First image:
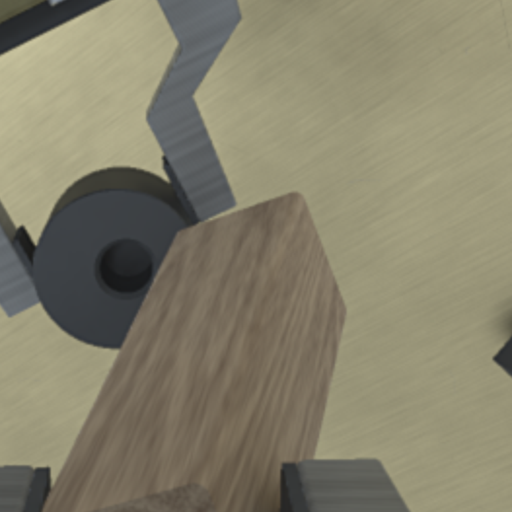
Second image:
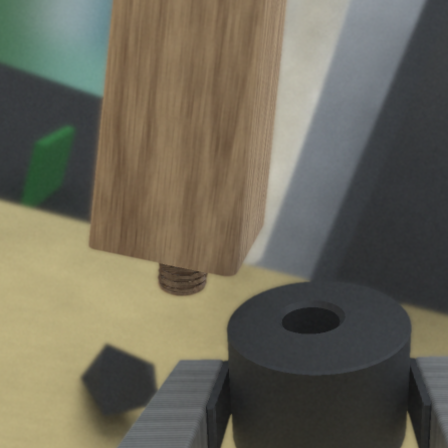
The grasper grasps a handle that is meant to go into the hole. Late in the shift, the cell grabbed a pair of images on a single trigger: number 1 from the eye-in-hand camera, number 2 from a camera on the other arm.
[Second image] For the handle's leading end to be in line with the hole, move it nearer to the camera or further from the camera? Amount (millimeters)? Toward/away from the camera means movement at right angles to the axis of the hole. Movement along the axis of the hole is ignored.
15.1 mm nearer
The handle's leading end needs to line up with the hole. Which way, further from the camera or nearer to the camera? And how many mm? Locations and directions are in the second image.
15.1 mm nearer
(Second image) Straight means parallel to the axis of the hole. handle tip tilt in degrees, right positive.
-9
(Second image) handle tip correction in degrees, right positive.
9
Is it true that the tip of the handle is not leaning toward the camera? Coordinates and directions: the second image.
Yes
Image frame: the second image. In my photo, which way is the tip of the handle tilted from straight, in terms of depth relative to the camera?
Away from the camera
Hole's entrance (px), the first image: (126, 269)
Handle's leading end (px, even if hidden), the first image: (266, 256)
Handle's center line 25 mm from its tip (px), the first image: (252, 297)
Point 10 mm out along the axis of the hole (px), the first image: (124, 285)
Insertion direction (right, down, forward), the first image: [-0.06, -0.18, 0.98]
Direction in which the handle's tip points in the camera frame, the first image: [0.15, -0.16, 0.97]
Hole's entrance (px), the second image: (310, 316)
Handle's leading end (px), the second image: (182, 284)
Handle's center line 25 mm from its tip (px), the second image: (193, 172)
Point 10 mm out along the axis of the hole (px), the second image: (310, 267)
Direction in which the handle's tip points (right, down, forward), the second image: [-0.20, 0.92, 0.33]
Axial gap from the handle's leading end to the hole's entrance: 2.2 mm
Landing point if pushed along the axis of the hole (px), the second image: (182, 293)
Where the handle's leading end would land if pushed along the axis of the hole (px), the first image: (265, 253)
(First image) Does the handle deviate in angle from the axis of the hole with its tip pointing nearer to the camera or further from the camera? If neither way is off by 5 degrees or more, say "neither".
neither
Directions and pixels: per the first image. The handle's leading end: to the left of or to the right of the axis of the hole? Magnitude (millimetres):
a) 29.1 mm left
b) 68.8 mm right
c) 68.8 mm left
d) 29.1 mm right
d
